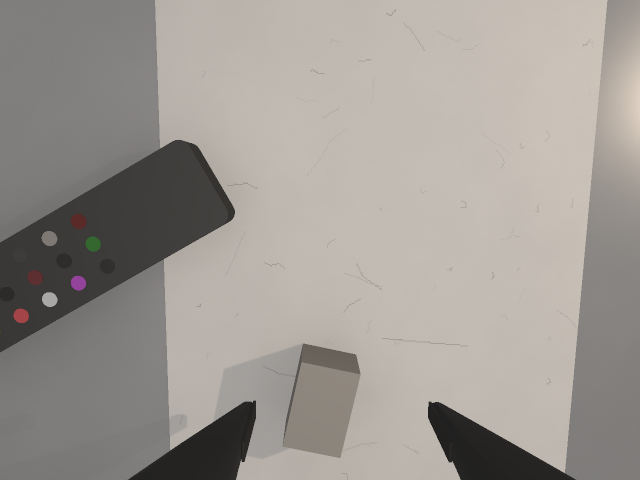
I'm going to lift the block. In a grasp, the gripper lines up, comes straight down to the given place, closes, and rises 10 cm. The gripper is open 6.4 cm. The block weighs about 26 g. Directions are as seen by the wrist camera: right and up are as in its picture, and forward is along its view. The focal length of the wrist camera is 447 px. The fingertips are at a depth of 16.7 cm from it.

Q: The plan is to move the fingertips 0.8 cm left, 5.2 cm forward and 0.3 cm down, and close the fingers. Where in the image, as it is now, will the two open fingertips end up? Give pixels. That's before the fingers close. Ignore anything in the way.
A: (255, 375) and (386, 375)

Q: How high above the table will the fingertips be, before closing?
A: 1.4 cm

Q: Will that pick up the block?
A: Yes.
